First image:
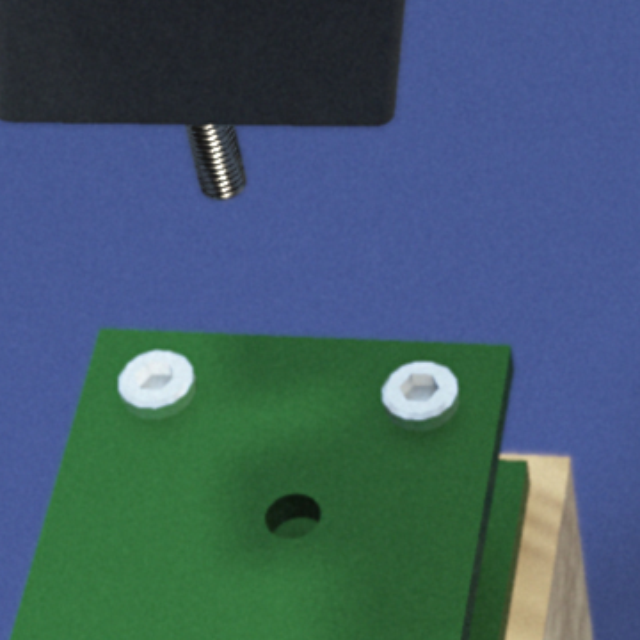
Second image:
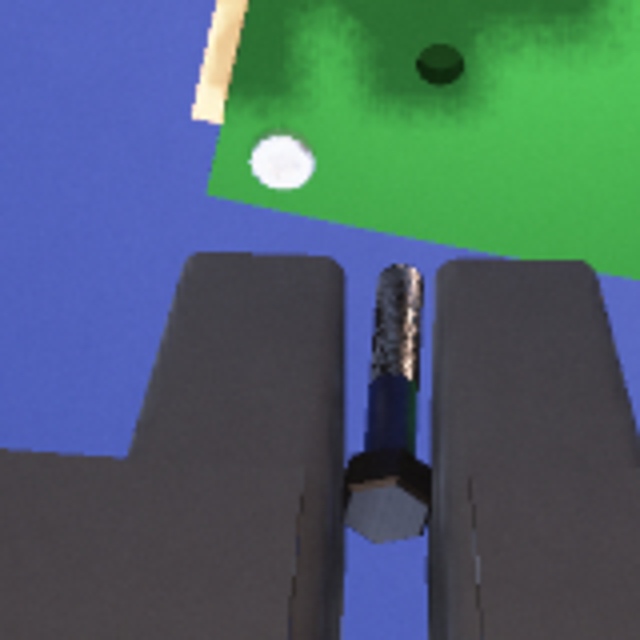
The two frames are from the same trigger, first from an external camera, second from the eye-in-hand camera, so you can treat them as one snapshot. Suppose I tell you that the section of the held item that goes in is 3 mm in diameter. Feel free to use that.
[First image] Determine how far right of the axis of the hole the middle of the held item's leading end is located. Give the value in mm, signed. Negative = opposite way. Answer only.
0.6
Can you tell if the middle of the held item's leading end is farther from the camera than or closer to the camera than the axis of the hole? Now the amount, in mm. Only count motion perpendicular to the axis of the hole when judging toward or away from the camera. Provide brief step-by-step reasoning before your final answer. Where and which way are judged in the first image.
The first image: tip at [223, 184], hole at [293, 516]
The second image: tip at [400, 281], hole at [440, 64]
Let g be the gap along the axis, d the offset away from the first image's camera, and s the offset to the right in the first image
s ≈ 0.6 mm
In the first image it looks 20.4 mm out along the axis: 0.62 g + 0.78 d = 20.4
In the second image it looks -3.0 mm across the axis (right is positive): -1.0 d - 0.09 s = -3.0
Solving: g = 29.2 mm, d = 2.9 mm
So: 2.9 mm farther
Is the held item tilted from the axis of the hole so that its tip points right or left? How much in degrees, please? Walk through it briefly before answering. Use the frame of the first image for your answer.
Tip at [223, 184]
10 mm back along its center line: [195, 61]
If it were straight, that would be at [195, 65]
The difference has a component of 1.2 px right
At about 17.41 px/mm, that's 1.2 / 17.41 = 0.1 mm
Its rear end leans asin(0.1 / 10) = 1° that way, so its tip points left
So: 1° left
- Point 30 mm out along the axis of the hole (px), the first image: [218, 209]
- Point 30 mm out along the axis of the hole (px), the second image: [448, 293]
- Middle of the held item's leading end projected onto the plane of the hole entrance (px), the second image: [402, 61]
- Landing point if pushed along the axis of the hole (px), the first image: [294, 481]
